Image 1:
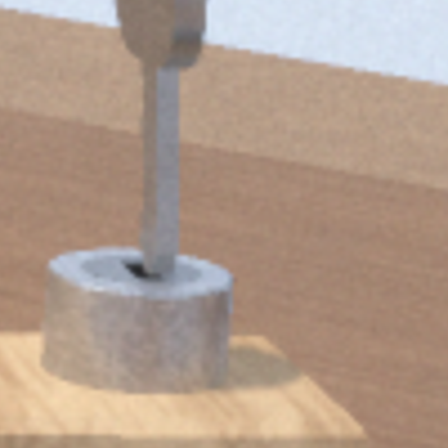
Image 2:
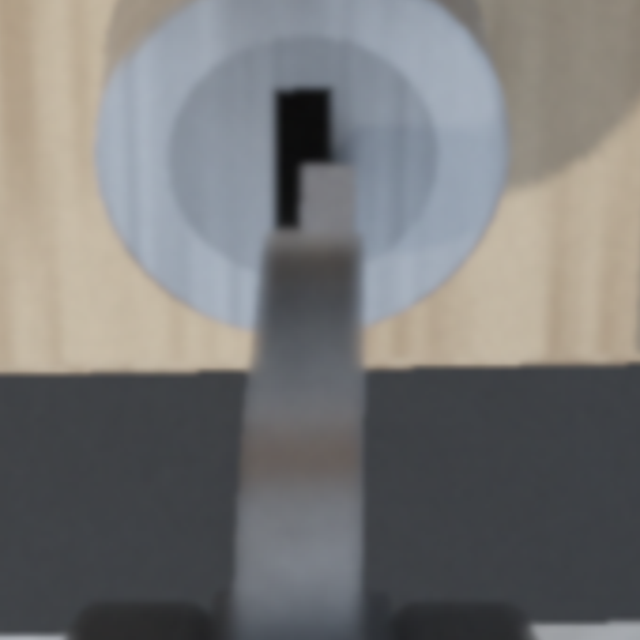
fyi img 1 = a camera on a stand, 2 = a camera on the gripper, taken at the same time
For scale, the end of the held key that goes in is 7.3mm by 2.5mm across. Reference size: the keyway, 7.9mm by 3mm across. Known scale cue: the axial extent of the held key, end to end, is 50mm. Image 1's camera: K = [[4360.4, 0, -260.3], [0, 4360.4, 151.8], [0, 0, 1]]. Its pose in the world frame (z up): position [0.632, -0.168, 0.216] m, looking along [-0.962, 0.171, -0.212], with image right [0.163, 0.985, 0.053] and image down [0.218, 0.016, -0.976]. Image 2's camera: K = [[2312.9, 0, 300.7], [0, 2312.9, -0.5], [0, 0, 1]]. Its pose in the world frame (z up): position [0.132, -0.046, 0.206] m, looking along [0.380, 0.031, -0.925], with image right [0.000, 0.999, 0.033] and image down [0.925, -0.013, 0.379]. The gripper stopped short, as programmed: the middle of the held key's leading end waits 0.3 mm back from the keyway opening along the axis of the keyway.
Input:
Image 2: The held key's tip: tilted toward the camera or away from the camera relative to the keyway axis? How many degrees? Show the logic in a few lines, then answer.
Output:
If it were straight, the held key would be seen about 28° from end-on
It's seen about 25° from end-on
Its tail end leans 28 - 25 = 3° toward the camera, so its tip points away from the camera
=> Away, 3°
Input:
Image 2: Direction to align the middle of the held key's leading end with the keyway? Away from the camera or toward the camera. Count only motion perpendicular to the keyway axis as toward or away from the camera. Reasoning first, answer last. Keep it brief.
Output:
Image 2: tip at (330, 206), keyway at (303, 159)
Image 1: tip at (158, 273), keyway at (140, 270)
Let g be the gap along the axis, d the offset away from image 2's camera, and s the offset to the right in image 2
s ≈ 1.1 mm
In image 2 it looks 2.4 mm out along the axis: 0.44 g + 0.9 d - 0.01 s = 2.4
In image 1 it looks -0.2 mm out along the axis: 0.97 g - 0.22 d + 0.08 s = -0.2
Solving: g = 0.3 mm, d = 2.5 mm
=> Toward
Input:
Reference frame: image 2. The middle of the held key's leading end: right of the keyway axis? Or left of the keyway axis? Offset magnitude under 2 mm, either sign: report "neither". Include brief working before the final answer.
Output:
Tip at (330, 206), keyway at (303, 159)
Gap along the axis ≈ 0.3 mm
Pushed straight in, it lands at (330, 204)
Its miss has a component of 23.3 px right
Scale that way ≈ 20.28 px/mm
Offset = 23.3 / 20.28 = 1.1 mm
=> neither
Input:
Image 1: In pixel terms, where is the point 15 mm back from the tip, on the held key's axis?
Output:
(158, 138)
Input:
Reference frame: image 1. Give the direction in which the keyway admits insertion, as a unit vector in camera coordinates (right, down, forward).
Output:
[-0.05, 0.98, 0.21]
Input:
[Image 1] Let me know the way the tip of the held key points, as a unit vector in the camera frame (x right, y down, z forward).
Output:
[0.02, 0.98, 0.19]
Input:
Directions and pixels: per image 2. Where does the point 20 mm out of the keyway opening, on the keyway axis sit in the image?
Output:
(319, 375)
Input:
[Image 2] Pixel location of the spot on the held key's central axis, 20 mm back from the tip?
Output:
(320, 414)
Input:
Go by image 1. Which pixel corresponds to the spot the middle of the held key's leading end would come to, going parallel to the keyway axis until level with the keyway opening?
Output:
(158, 276)
